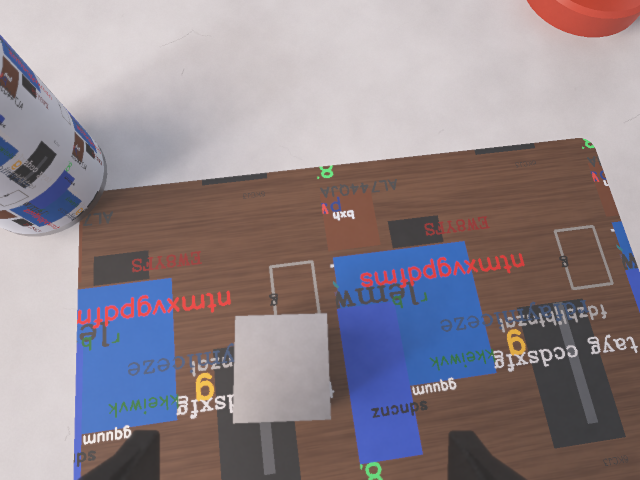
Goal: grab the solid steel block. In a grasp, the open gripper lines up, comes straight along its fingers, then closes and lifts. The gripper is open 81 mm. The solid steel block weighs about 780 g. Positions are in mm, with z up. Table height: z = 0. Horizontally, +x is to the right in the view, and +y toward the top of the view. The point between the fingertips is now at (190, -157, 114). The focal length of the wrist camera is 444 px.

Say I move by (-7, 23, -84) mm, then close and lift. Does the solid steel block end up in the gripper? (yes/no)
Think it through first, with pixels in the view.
Open fingertips: (204, 377) and (374, 378)
Their height above the table: 31 mm
Way in: clear.
The fingers overlap it by 33 mm from their tips.
Width at the pads: 39 mm
Once gripped, the pads press on it head-on.
Weight: about 780 g
Center of mass: (284, 367)
The pads can hold that.
Answer: yes

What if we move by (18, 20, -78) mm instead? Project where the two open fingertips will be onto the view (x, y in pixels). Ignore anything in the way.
(256, 383) and (430, 384)

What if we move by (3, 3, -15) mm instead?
(184, 441) and (440, 441)
